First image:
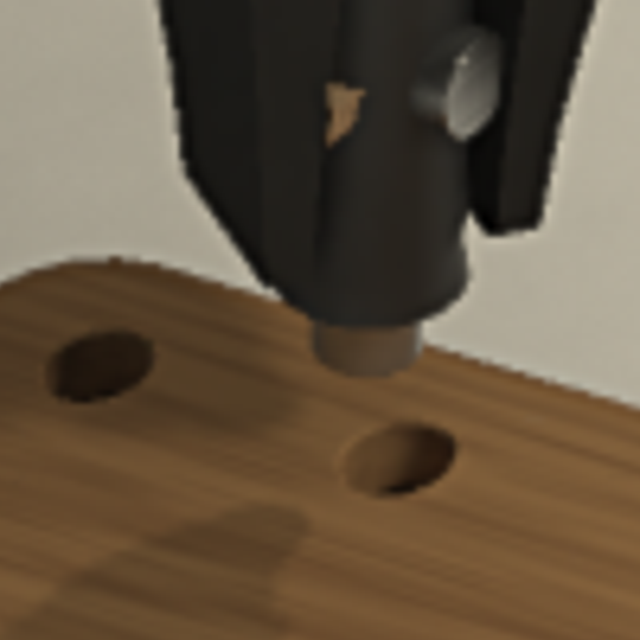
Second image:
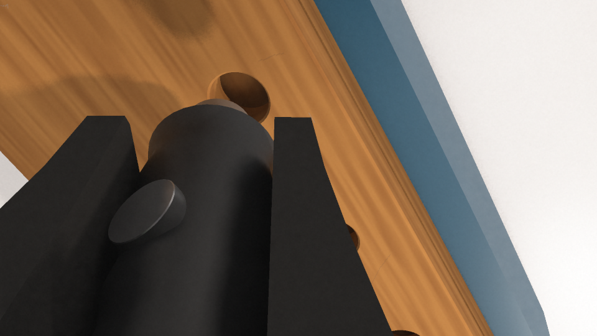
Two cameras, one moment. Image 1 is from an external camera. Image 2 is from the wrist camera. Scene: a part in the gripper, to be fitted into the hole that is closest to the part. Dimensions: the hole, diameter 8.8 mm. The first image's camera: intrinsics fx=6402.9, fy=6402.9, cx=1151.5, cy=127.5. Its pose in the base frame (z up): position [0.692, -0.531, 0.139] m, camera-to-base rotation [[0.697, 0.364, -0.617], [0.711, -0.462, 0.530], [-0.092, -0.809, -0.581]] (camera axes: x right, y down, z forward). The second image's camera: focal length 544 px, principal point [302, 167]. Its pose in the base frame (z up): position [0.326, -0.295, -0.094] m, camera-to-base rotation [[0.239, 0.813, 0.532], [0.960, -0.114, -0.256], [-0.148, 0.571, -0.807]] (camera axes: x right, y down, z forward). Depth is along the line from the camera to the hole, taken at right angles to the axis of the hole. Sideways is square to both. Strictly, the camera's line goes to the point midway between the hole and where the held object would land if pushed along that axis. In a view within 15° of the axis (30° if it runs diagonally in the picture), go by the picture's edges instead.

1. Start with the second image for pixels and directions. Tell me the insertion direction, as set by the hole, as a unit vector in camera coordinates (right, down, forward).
[0.15, -0.57, 0.81]

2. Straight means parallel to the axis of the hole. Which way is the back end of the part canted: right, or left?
It's canted right.

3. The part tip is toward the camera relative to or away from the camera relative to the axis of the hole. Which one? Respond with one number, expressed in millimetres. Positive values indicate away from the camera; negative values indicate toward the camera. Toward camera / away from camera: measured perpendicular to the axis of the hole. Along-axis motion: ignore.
-1.4

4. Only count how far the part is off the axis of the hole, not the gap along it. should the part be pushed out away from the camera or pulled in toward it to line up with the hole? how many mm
pushed out away from the camera, 1.4 mm

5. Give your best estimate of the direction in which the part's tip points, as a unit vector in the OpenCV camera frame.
[-0.03, -0.62, 0.78]

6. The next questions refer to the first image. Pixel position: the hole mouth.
[396, 458]

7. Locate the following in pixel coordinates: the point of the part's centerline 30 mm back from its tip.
[375, 15]

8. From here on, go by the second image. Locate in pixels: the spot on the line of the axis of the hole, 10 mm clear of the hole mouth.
[219, 137]

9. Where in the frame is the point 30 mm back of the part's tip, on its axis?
[186, 324]

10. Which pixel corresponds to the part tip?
[219, 125]

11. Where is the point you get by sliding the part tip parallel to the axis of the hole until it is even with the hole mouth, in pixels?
[237, 90]

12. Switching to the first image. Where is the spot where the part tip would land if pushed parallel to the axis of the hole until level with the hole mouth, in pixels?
[387, 447]

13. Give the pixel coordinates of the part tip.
[366, 347]

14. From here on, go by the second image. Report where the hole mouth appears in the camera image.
[238, 100]

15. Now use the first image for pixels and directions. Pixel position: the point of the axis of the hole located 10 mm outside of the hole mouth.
[375, 355]

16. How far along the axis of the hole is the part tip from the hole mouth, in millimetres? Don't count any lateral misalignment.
9.8 mm
